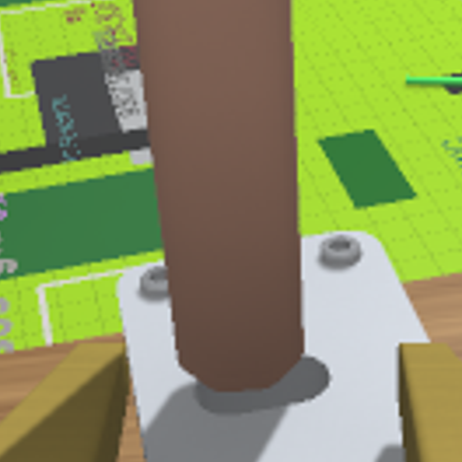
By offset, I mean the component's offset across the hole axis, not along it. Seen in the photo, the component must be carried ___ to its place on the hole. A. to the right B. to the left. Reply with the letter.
A

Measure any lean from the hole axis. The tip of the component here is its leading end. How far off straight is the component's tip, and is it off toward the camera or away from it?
6.9°, away from the camera

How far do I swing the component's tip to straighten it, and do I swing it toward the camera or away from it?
6.9°, toward the camera

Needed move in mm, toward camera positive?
1.0 mm

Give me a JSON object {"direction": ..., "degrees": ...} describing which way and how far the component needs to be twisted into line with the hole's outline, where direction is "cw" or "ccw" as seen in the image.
{"direction": "ccw", "degrees": 7.7}
